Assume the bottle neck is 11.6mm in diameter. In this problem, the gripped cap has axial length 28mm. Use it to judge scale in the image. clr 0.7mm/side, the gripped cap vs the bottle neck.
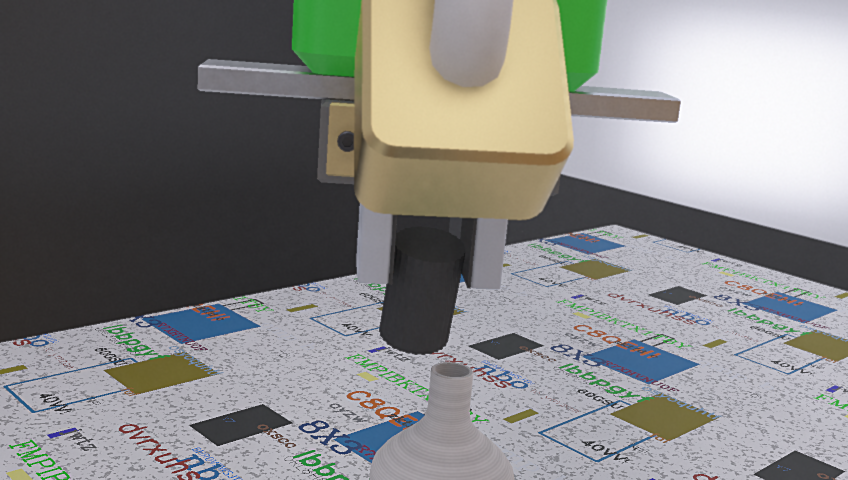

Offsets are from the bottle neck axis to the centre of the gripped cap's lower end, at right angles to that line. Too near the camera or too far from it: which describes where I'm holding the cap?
Too near the camera.

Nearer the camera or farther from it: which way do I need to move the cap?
Farther from it.

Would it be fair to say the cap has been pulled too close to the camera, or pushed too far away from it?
pulled

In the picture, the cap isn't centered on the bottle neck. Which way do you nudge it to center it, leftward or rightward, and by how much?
Rightward, 11.2 mm

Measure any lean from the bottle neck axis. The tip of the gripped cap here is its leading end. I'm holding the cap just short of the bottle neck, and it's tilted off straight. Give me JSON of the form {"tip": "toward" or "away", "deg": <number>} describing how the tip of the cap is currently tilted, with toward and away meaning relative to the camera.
{"tip": "away", "deg": 13}

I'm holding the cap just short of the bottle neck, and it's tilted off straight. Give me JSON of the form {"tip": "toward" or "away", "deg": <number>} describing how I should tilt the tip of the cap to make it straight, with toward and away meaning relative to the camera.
{"tip": "toward", "deg": 13}

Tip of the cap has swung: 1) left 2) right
1
